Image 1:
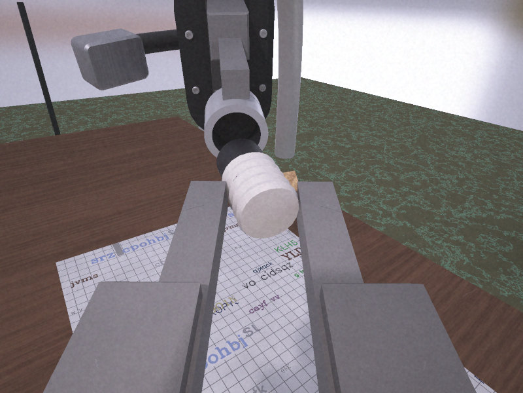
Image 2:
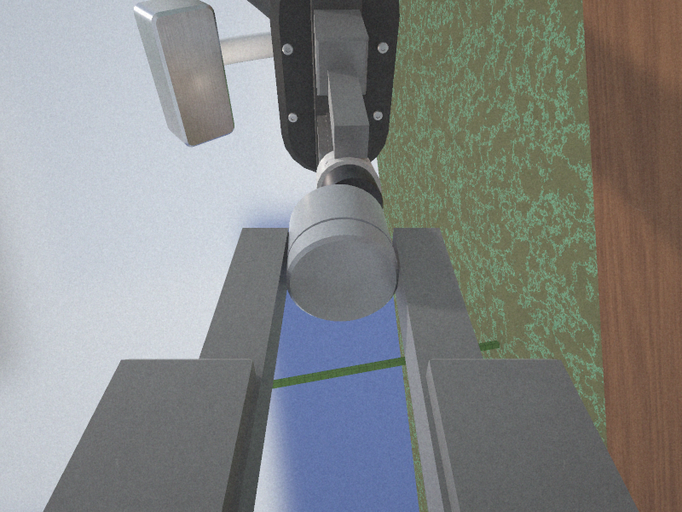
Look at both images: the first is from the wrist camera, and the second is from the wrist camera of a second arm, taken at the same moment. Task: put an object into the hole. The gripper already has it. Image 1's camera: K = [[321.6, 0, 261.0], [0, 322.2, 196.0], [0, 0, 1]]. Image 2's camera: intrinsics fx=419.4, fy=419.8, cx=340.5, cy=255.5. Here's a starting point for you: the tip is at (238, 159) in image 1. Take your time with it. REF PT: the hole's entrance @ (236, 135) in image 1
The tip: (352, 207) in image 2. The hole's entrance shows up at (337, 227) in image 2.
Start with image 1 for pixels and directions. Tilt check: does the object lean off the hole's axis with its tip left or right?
left

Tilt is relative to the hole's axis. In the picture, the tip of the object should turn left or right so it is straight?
right

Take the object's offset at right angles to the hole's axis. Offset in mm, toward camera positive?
-5.1 mm
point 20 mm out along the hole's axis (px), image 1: (240, 159)
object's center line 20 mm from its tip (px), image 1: (254, 186)
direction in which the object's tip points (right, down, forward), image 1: [-0.33, -0.57, 0.75]
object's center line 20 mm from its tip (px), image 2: (347, 187)
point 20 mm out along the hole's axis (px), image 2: (334, 192)
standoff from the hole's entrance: 10.5 mm
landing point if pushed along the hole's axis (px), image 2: (355, 226)
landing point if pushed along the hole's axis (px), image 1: (237, 146)

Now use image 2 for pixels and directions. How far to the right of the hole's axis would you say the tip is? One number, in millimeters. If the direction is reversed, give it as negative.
5.1

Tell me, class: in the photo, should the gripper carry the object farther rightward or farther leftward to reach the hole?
It should carry it farther leftward.

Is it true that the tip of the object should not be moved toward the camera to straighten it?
Yes
